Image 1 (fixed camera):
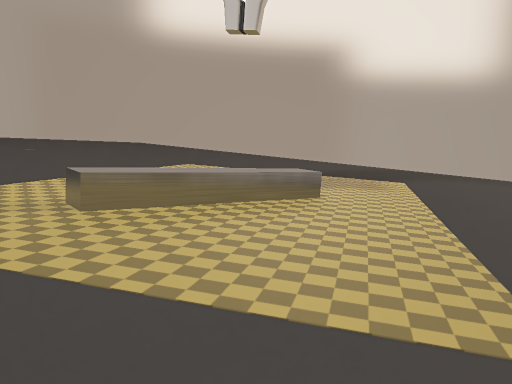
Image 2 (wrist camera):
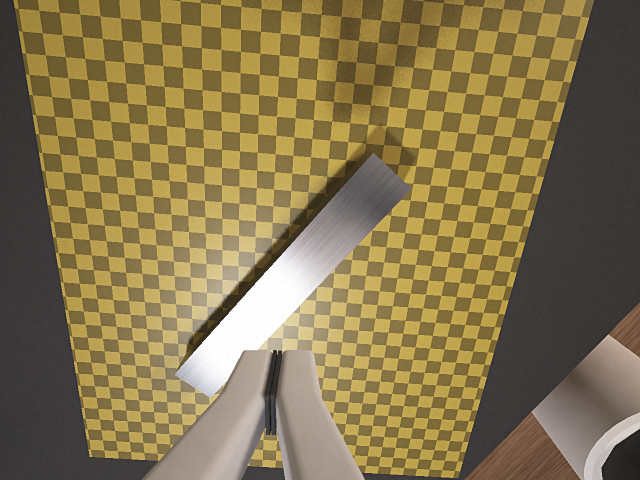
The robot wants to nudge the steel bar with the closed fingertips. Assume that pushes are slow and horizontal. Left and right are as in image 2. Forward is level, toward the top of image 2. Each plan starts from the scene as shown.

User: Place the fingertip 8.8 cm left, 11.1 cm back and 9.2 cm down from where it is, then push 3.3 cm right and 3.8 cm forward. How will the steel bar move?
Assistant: It slides along with almost no turn.

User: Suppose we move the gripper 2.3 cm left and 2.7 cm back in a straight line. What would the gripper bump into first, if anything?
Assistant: Nothing

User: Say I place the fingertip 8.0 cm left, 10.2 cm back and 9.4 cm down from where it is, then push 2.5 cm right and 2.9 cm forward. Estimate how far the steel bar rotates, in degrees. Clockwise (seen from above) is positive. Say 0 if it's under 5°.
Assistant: 0
